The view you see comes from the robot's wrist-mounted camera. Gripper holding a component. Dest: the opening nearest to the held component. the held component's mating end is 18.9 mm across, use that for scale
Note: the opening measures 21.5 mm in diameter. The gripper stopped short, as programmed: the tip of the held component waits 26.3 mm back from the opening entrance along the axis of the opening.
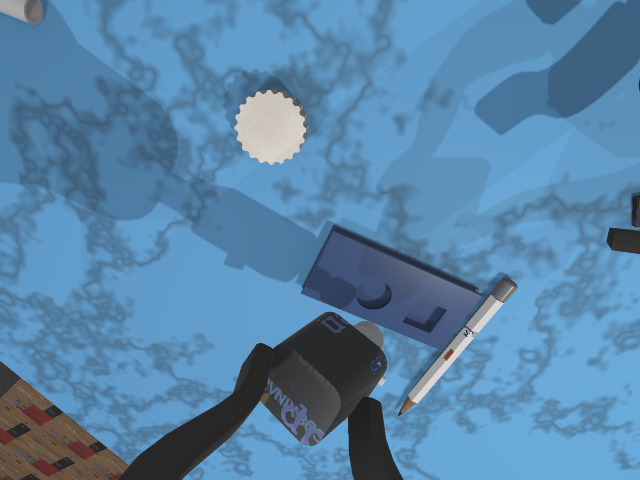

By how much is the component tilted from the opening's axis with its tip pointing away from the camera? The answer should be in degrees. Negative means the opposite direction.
24

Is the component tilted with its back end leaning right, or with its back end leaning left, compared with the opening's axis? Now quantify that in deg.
left, 24°

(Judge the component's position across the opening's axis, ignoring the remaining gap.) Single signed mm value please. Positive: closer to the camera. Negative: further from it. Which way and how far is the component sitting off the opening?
-9.5

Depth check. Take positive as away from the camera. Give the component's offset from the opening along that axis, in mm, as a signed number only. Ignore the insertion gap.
+9.5

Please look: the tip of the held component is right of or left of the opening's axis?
left
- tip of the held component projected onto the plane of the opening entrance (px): (364, 309)
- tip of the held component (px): (368, 337)
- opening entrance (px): (373, 295)
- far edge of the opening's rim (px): (375, 309)
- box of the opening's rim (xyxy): [356, 279, 391, 309]
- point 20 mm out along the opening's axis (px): (377, 315)
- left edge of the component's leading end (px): (353, 337)
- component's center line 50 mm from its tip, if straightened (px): (377, 414)
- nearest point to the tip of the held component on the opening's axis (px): (378, 322)
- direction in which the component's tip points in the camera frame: [0.50, -0.07, 0.86]
